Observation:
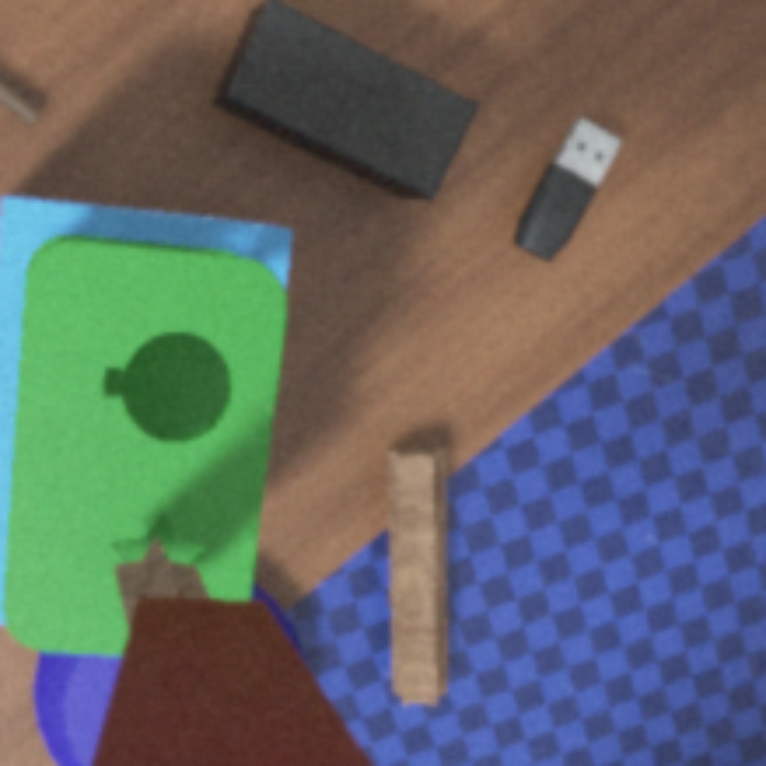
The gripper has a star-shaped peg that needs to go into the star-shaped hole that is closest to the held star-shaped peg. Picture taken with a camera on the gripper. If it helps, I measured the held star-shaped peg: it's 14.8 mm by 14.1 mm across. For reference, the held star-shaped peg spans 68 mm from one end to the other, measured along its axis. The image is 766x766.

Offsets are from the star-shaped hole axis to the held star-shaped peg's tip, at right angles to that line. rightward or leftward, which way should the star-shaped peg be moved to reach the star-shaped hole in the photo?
rightward
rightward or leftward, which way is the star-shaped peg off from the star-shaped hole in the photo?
leftward
